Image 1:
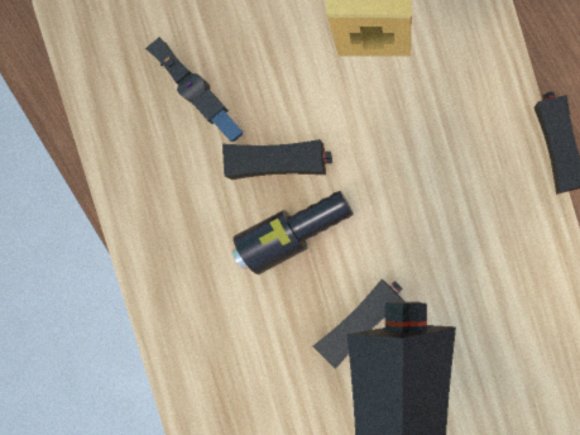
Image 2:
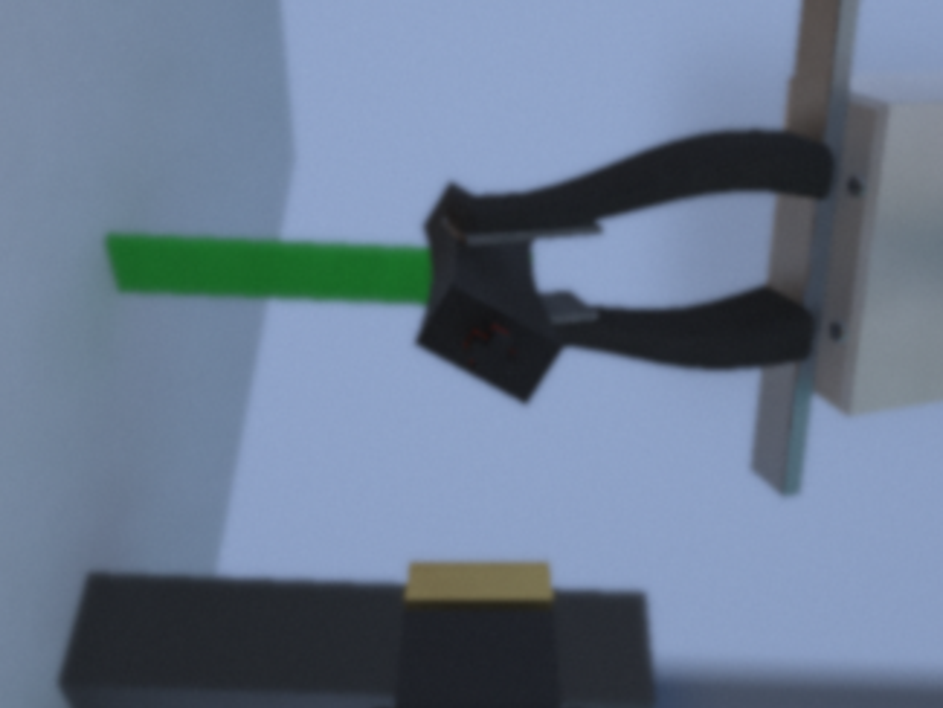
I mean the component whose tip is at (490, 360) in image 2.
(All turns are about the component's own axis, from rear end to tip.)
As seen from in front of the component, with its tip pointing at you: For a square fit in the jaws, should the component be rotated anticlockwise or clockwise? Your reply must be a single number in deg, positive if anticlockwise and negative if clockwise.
28
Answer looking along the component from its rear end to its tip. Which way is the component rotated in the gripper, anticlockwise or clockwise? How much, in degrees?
Anticlockwise, 28°
